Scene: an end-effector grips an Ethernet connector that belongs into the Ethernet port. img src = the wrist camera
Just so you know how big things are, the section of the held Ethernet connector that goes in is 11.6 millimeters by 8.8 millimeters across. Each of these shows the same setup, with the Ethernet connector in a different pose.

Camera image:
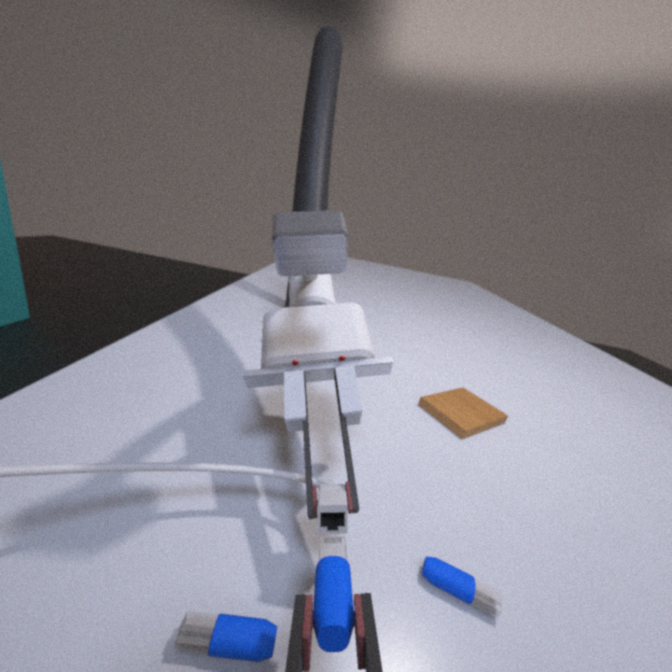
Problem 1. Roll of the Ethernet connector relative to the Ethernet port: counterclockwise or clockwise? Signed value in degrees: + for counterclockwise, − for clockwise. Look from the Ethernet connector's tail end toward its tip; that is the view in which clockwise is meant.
0.0

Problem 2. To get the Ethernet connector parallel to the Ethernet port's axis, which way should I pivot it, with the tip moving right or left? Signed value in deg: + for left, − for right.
0.0

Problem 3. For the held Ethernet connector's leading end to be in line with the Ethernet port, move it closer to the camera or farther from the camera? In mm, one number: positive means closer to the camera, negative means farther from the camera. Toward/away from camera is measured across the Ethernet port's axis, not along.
0.0

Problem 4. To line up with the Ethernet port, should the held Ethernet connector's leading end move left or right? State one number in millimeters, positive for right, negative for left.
0.0

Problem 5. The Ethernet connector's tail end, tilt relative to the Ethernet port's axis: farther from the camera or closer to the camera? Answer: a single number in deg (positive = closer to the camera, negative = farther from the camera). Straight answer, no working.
0.0

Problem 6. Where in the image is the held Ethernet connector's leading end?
(332, 544)

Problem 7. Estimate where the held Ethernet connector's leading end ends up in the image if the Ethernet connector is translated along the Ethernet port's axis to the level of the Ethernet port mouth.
(332, 519)

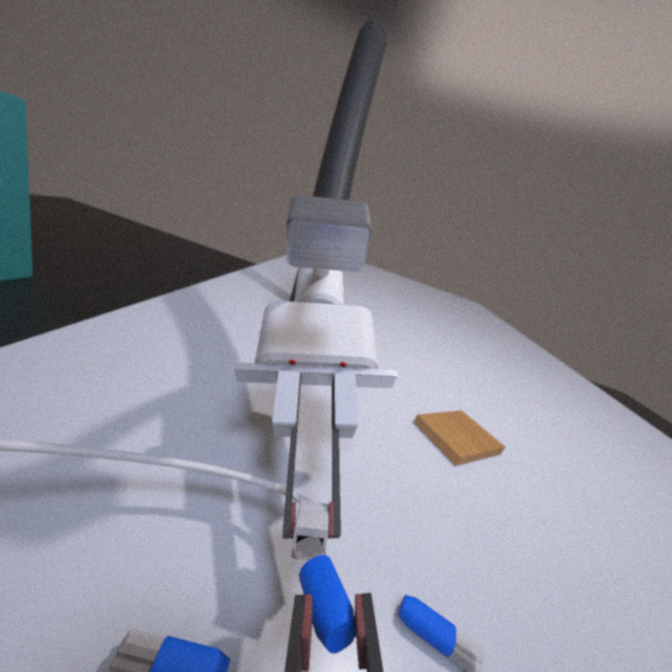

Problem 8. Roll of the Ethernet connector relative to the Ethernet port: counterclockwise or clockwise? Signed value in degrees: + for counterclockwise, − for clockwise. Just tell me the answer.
22.4

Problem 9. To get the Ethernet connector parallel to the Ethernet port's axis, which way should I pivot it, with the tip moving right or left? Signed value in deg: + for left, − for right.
-19.4

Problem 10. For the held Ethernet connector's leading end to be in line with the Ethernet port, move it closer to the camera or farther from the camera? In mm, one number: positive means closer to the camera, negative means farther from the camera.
-1.5

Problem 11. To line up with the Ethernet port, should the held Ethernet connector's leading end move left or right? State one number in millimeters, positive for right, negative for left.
1.4

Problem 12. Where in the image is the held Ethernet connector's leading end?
(306, 545)

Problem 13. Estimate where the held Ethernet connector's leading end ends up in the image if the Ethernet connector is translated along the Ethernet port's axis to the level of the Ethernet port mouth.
(306, 540)

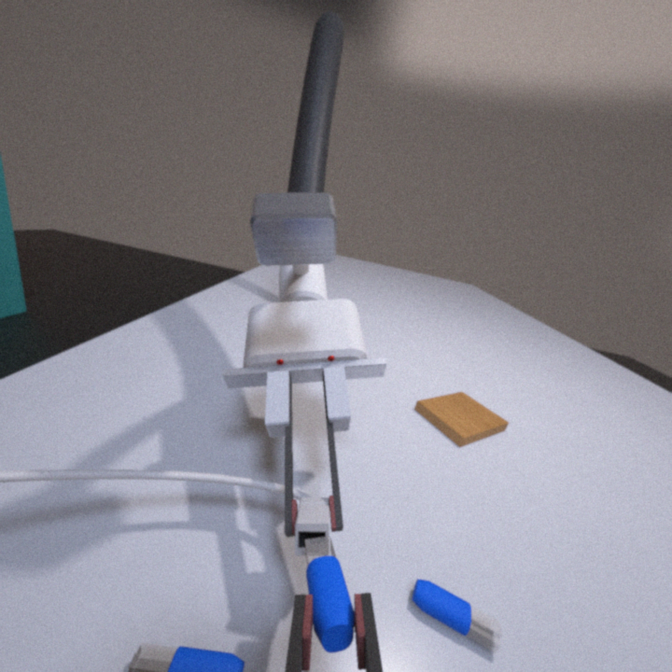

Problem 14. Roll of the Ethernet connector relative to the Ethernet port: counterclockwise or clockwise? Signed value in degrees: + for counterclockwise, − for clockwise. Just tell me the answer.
1.2

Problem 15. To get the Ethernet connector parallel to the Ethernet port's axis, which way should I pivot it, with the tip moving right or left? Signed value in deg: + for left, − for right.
-11.0

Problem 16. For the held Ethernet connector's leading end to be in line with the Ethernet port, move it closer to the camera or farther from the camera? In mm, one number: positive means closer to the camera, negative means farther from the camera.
1.3

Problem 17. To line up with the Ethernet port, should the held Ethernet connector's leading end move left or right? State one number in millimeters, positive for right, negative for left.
-2.8

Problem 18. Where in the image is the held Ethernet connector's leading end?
(317, 544)

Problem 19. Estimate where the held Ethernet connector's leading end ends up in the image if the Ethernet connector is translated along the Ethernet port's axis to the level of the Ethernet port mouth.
(317, 542)

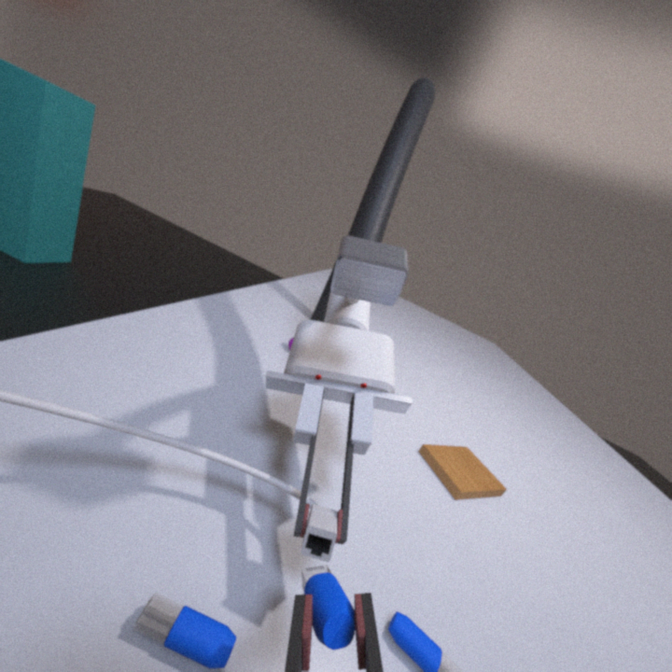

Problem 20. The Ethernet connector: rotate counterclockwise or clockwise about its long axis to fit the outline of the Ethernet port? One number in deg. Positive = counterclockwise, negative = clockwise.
-16.4

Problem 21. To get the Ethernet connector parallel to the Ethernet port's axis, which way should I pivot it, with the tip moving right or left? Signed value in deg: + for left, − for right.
-13.2

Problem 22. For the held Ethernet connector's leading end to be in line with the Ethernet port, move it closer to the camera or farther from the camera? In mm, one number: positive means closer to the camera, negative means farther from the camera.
1.8

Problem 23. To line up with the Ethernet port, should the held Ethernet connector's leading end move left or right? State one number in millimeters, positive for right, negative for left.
0.3

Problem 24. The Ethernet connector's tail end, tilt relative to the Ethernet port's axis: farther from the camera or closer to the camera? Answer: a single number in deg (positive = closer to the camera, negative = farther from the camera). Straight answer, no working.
17.0

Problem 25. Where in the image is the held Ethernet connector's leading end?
(314, 575)

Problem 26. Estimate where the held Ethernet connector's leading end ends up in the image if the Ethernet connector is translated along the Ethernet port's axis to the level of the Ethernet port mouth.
(317, 547)

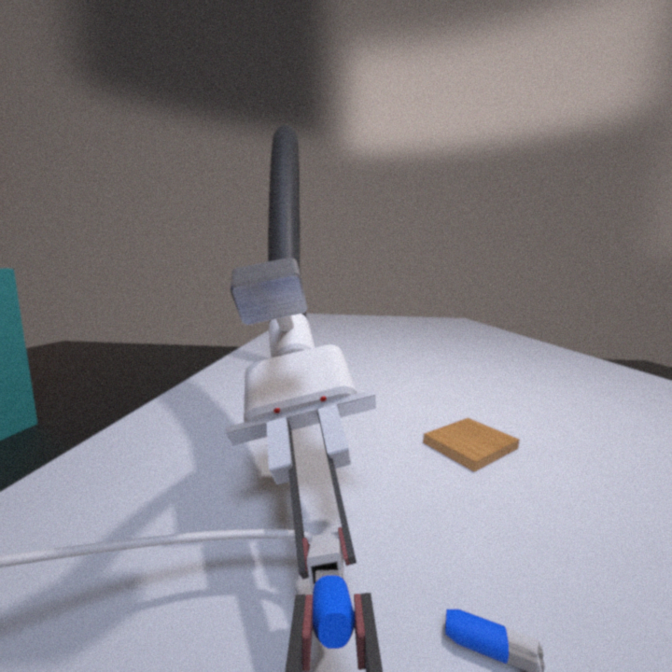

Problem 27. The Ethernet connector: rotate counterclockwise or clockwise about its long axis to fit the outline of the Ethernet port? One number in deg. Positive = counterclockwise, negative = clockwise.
9.0

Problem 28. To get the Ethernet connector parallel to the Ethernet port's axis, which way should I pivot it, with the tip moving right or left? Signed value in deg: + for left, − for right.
-3.8

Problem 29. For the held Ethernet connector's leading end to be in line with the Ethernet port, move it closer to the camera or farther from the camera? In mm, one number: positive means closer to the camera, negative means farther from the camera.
-0.9

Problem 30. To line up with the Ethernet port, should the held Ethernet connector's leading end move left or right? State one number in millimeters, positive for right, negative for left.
-1.9

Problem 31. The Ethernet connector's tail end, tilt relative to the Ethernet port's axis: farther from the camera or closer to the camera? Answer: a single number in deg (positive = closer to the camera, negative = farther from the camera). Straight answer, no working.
11.3

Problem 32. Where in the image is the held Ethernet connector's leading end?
(328, 579)

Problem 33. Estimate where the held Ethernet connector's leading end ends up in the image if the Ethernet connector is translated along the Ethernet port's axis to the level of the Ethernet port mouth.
(329, 570)

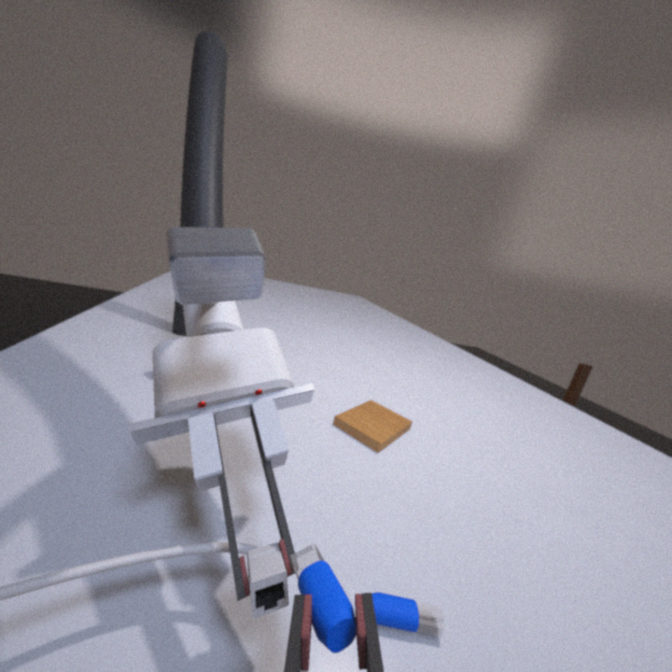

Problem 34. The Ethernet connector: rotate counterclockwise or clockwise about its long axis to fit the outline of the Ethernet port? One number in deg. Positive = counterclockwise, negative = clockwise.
-8.9

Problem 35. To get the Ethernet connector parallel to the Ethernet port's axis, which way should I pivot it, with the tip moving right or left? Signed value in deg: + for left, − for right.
-2.2

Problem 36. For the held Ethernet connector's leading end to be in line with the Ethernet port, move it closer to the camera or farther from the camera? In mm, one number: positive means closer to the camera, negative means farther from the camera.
-8.4

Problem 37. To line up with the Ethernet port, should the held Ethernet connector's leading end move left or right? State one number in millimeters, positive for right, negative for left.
-18.0

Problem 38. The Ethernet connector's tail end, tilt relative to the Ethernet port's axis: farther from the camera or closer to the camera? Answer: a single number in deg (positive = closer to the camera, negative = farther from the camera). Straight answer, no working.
1.4

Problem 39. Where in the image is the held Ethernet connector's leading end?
(304, 555)

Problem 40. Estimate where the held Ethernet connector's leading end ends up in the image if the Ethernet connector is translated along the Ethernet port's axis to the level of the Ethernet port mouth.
(304, 555)

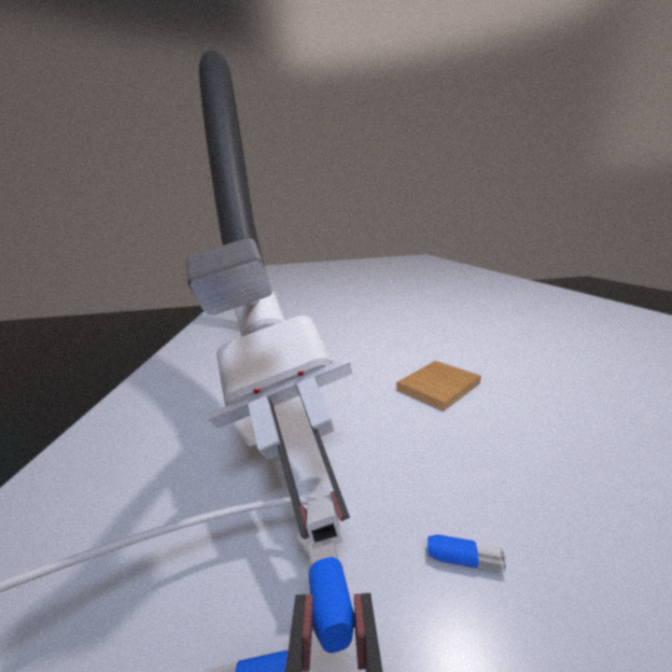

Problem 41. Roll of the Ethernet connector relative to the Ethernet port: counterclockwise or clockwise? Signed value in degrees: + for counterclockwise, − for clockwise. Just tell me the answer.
-6.5

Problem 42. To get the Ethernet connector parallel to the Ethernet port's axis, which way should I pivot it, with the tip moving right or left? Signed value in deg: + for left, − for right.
-4.5

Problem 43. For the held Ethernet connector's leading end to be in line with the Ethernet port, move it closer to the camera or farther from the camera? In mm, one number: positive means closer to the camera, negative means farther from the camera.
-7.4

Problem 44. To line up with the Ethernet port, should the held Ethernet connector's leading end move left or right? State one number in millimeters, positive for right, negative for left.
1.7

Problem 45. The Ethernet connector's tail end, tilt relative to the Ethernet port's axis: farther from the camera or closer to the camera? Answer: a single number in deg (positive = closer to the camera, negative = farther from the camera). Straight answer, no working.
1.0

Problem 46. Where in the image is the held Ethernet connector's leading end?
(321, 547)

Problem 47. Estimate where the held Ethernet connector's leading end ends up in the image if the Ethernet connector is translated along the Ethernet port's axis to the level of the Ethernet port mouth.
(320, 519)

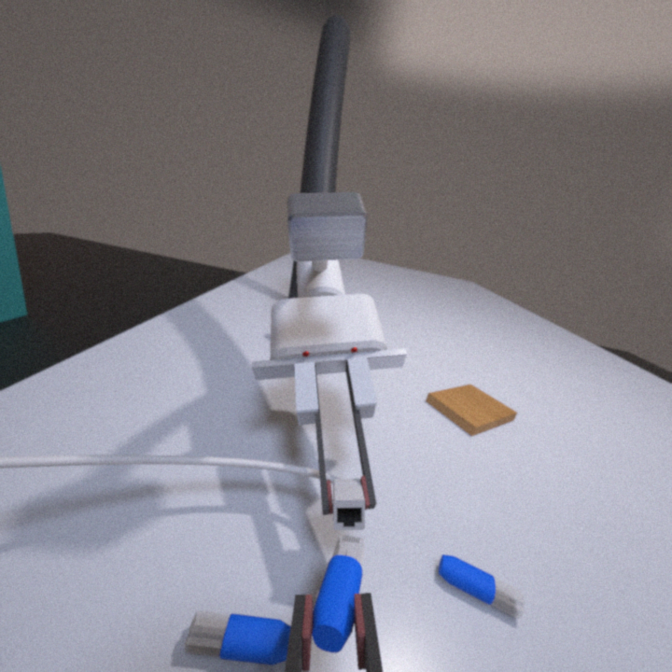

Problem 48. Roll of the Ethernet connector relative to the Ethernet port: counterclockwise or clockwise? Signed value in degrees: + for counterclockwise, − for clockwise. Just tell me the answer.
0.4

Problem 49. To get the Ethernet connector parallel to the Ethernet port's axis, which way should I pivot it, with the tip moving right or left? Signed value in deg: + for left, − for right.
14.5

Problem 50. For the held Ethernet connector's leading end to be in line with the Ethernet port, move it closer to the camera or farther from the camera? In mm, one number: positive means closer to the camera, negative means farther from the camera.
5.6

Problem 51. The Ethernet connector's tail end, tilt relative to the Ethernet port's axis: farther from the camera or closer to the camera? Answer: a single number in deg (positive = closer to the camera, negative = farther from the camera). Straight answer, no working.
-0.3

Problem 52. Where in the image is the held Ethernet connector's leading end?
(352, 543)

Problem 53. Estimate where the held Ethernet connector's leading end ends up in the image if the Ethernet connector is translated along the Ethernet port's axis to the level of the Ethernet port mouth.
(350, 526)
